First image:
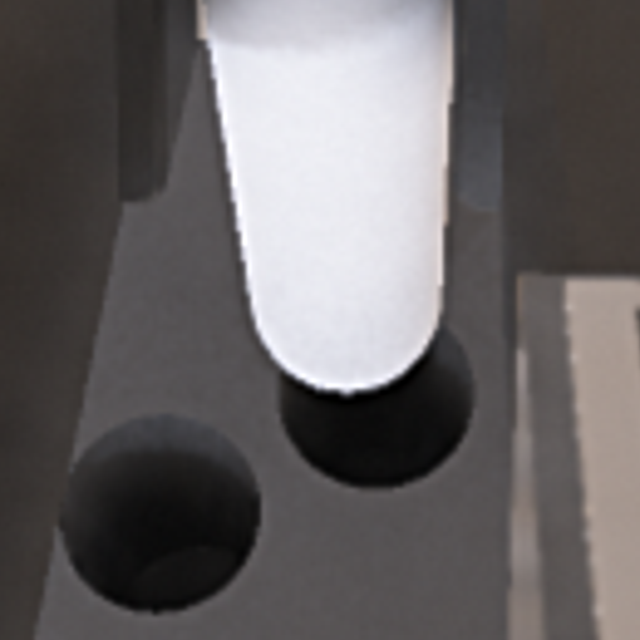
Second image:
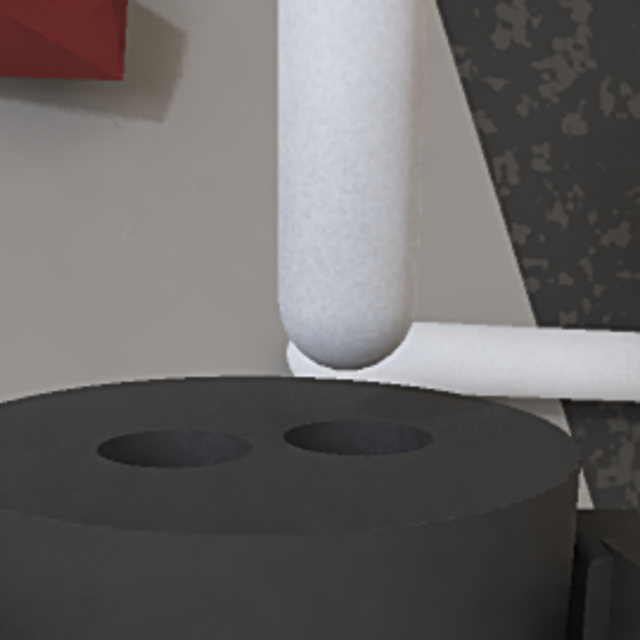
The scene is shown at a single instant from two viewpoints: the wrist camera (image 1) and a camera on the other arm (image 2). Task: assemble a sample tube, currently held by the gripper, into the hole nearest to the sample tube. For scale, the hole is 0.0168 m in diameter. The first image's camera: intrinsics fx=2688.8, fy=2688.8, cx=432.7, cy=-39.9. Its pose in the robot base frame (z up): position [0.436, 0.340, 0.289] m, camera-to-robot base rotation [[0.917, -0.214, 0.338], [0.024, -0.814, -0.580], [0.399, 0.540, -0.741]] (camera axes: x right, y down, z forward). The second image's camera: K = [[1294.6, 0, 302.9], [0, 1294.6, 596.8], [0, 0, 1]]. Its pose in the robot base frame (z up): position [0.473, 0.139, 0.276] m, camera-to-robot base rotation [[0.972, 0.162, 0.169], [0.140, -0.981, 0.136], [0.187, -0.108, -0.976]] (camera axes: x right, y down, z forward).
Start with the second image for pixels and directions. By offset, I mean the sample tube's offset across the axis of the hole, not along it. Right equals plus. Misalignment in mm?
-1.4 mm
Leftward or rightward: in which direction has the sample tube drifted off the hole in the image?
Leftward
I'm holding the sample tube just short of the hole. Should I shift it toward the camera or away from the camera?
I should shift it toward the camera.
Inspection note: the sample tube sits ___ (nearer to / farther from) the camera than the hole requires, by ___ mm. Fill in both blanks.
Farther from, 4.4 mm
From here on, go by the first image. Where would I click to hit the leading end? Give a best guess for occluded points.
(348, 323)
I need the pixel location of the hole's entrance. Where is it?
(376, 392)
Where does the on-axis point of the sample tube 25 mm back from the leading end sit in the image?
(342, 220)
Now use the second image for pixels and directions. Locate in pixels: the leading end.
(346, 369)
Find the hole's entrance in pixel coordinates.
(357, 437)
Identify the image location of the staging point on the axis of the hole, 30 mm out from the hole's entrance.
(364, 152)
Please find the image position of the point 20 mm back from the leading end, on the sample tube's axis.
(349, 183)
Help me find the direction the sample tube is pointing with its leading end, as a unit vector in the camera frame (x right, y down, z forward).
[-0.01, 0.94, 0.35]
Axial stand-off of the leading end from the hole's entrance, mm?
6.8 mm
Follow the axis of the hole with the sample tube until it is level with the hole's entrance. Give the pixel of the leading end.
(345, 428)
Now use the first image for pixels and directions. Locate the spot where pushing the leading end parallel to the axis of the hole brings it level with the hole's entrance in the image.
(349, 347)
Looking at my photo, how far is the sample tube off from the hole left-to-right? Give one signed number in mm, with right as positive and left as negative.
-2.1 mm
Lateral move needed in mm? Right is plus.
2.1 mm
